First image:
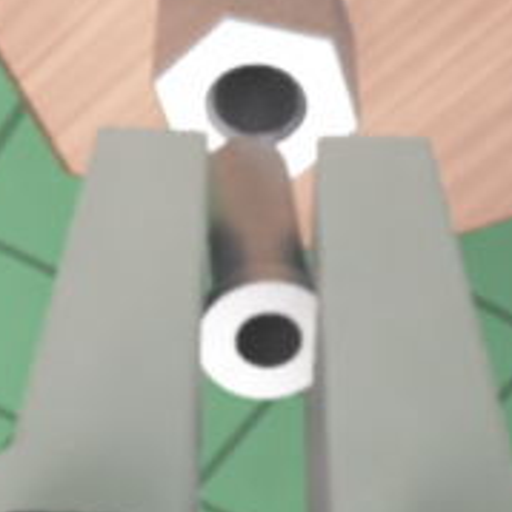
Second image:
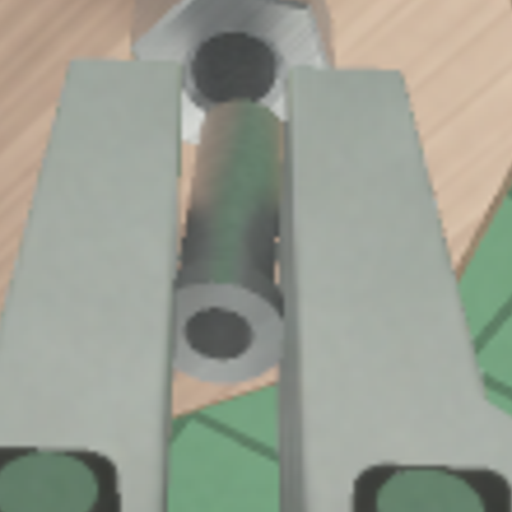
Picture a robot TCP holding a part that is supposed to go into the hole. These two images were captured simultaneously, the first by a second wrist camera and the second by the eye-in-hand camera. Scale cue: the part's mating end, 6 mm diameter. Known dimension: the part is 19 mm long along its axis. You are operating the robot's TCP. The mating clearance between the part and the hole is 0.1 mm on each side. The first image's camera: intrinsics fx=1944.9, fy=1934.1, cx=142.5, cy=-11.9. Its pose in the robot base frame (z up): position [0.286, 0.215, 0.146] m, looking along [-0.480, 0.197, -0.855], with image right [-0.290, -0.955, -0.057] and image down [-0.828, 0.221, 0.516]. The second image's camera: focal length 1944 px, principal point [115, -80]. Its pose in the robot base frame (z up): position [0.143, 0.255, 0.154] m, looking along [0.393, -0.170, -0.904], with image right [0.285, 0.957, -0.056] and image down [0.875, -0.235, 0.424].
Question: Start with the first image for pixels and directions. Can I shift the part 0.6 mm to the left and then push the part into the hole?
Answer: Not yet. That move goes the wrong way. Swing the part's back end 4.4° to the left and 6.2° further from the camera, pivoting on its leading end. Shift the part 0.6 mm to the right. Then guide it straight in.

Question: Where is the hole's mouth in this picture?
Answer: [256, 105]

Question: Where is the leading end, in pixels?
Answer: [246, 173]

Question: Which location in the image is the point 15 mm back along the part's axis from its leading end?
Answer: [262, 297]

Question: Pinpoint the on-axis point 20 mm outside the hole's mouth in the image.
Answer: [253, 285]

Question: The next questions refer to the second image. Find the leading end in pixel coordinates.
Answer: [243, 135]

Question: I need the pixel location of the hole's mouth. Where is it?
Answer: [234, 74]

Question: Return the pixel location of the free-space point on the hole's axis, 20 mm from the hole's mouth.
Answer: [233, 232]

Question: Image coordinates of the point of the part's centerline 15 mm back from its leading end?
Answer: [224, 283]

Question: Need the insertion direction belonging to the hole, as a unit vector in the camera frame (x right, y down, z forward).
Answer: [0.06, -0.42, 0.90]

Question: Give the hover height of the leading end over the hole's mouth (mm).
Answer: 8.3 mm

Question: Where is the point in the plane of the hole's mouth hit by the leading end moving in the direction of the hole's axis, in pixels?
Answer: [242, 75]

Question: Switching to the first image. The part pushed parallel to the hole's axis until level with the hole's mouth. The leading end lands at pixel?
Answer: [247, 104]
